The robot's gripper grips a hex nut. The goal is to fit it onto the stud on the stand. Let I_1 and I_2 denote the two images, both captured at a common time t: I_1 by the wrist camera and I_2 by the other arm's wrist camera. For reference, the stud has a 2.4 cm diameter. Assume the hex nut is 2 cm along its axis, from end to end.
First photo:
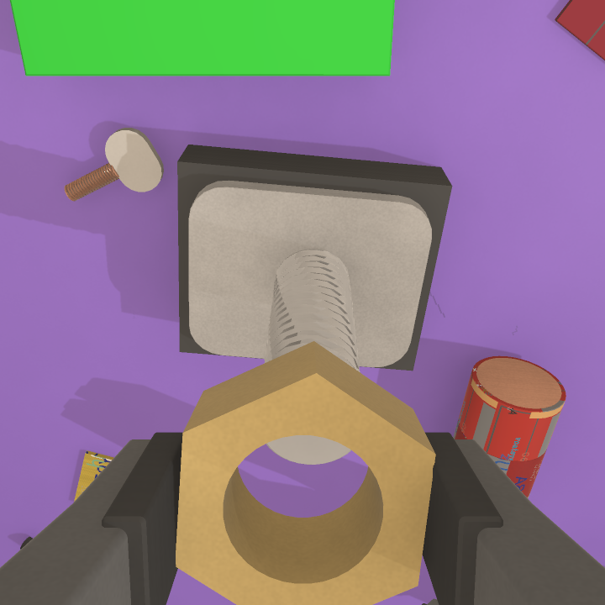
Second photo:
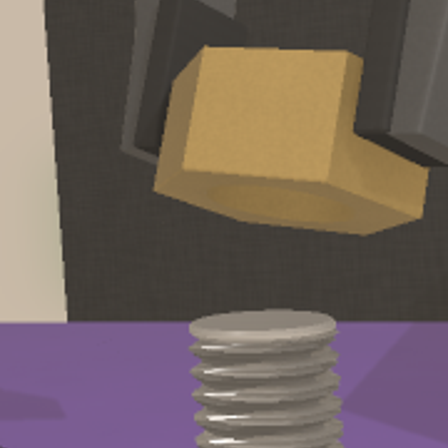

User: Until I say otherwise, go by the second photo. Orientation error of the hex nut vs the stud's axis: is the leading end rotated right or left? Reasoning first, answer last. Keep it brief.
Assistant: Leading end at [279, 204]
20 mm back along its center line: [298, 90]
If it were straight, that would be at [271, 84]
The difference has a component of 27.2 px right
At about 6.22 px/mm, that's 27.2 / 6.22 = 4.4 mm
Its back end leans asin(4.4 / 20) = 13° that way, so its leading end points left
So: left
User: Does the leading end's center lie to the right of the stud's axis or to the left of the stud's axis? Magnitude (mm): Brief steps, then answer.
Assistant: Leading end at [279, 204], stud at [260, 320]
Gap along the axis ≈ 18.2 mm
Pushed straight on, it lands at [286, 312]
Its miss has a component of 26.7 px right
Scale that way ≈ 6.3 px/mm
Offset = 26.7 / 6.3 = 4.2 mm
So: right, 4.2 mm
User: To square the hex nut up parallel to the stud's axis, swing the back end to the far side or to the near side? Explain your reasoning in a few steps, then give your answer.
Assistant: If it were straight, the hex nut would be seen about 87° from end-on
It's seen about 101° from end-on
Its back end leans 101 - 87 = 14° to the far side, so its leading end points to the near side
So: near side
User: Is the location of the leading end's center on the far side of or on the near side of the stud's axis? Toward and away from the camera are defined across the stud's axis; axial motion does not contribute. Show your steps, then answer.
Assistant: The second photo: leading end at [279, 204], stud at [260, 320]
The first photo: leading end at [303, 456], stud at [311, 427]
Let g be the gap along the axis, d the offset away from the second photo's camera, and s the offset to the right in the second photo
s ≈ 4.2 mm
In the second photo it looks 19.1 mm out along the axis: 0.99 g + 0.15 d = 19.1
In the first photo it looks 5.2 mm out along the axis: 0.65 g - 0.59 d - 0.47 s = 5.2
Solving: g = 18.1 mm, d = 7.8 mm
So: far side
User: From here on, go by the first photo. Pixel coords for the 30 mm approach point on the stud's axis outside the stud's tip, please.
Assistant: [310, 540]
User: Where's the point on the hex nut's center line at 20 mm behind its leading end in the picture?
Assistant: [303, 509]
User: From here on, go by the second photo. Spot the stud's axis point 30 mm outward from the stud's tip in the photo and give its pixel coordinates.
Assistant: [247, 135]
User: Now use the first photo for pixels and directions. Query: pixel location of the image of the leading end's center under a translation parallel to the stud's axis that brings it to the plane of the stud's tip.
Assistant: [304, 395]
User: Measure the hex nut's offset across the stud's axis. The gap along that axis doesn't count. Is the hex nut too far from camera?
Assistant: No
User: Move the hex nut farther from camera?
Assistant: Yes
